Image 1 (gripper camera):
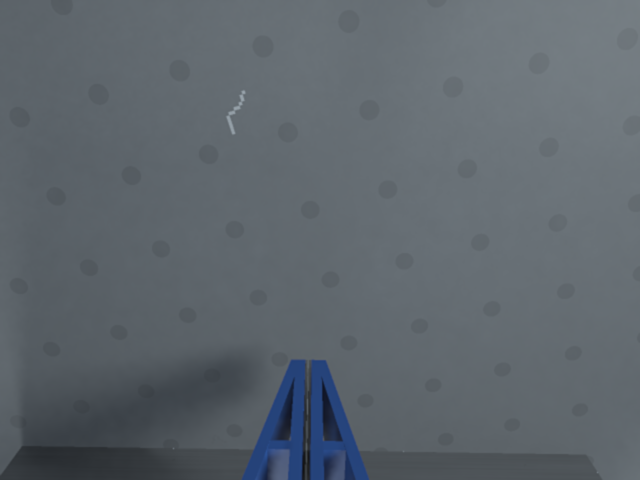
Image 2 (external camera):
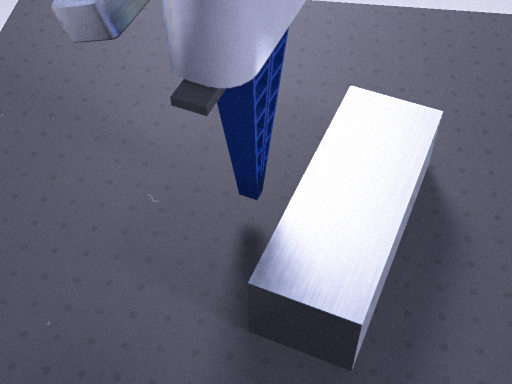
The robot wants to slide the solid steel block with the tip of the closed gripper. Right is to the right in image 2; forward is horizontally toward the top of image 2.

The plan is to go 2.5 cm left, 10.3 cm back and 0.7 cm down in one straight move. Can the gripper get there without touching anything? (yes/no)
yes
